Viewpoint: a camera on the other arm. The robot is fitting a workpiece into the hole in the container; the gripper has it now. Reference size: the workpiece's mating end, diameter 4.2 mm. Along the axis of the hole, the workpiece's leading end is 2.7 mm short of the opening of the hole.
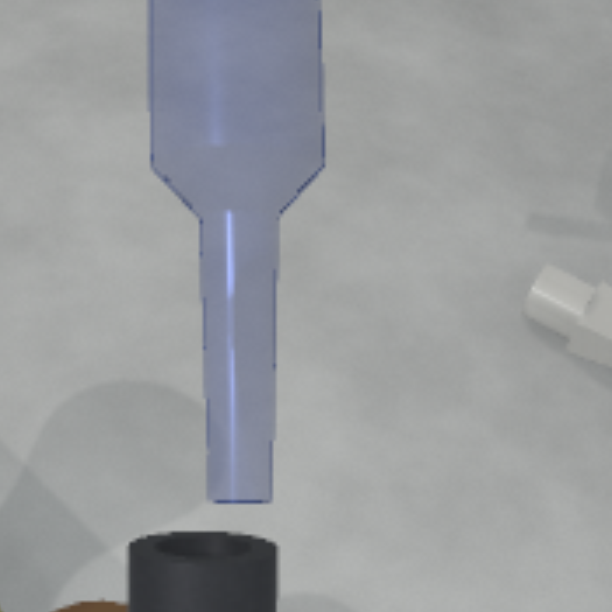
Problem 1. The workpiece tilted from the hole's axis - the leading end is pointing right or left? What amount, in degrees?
right, 1°

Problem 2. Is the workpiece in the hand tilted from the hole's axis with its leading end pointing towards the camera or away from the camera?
towards

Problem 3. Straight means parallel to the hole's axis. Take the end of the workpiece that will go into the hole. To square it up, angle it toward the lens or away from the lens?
Away from the lens

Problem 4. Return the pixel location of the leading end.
(240, 501)

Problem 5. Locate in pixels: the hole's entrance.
(203, 546)

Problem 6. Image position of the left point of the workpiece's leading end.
(208, 501)

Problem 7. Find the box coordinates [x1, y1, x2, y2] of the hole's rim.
[153, 536, 252, 557]

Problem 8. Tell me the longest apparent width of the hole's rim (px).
99 px

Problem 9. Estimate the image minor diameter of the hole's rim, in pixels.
22 px

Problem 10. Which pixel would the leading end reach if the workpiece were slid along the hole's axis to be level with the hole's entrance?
(239, 550)

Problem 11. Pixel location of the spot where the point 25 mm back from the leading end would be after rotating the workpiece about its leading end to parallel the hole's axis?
(244, 39)
